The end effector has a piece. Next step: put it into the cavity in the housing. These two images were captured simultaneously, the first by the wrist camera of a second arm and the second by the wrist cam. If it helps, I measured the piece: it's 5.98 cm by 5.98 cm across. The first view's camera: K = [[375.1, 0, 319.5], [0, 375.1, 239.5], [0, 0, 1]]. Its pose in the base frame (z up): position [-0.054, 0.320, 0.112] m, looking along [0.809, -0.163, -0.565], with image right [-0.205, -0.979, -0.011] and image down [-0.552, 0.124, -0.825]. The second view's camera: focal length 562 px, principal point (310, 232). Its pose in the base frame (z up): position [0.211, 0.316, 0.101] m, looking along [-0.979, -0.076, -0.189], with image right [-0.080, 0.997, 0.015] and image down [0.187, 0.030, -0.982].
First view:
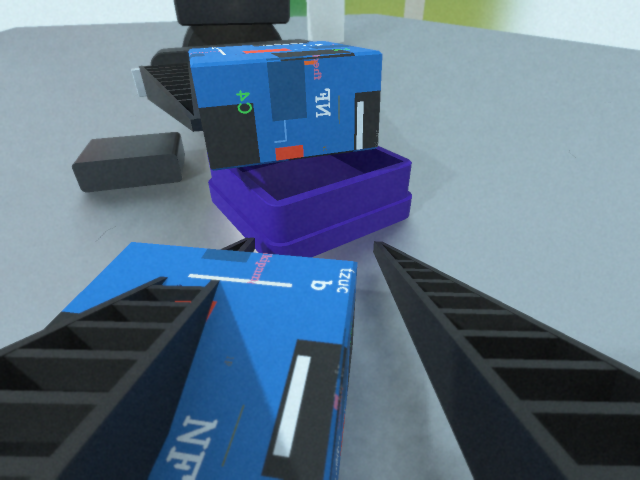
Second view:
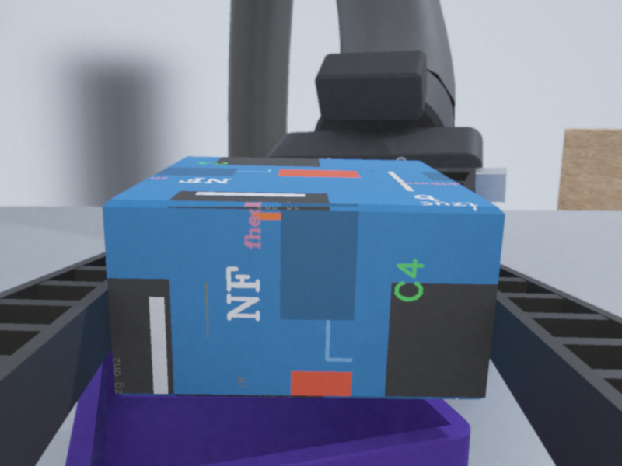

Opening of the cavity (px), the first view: (305, 154)
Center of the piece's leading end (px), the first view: (280, 137)
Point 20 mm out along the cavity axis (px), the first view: (303, 108)
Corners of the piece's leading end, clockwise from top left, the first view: (205, 127), (325, 114), (374, 148), (213, 170)
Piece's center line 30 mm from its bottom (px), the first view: (273, 56)
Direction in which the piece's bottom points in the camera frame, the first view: [0.03, 0.85, 0.52]
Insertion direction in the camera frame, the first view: [0.01, 0.82, 0.57]
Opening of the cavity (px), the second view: (250, 373)
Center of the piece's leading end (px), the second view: (301, 326)
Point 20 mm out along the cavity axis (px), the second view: (250, 282)
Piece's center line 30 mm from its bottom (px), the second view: (304, 187)
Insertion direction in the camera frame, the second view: [-0.01, 0.98, 0.19]
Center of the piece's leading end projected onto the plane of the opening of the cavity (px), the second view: (301, 369)
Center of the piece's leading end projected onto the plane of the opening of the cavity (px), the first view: (282, 159)
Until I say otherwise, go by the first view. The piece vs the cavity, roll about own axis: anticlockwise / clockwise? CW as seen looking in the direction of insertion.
Clockwise
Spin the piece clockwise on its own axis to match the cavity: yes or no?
No
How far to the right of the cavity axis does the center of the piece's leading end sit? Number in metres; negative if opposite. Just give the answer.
-0.0099
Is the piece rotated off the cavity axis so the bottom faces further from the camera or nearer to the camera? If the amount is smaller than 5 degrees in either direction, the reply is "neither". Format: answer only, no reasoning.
neither
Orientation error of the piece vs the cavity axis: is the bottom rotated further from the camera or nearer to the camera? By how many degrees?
Nearer, 3 degrees
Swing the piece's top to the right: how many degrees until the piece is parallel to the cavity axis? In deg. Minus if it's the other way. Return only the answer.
1
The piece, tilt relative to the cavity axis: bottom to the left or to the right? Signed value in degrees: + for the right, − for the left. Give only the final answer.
1
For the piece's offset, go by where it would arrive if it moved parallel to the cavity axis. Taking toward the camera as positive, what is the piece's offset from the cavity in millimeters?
4.5 mm
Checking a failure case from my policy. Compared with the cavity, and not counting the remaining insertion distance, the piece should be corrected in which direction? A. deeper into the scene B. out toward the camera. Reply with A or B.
A
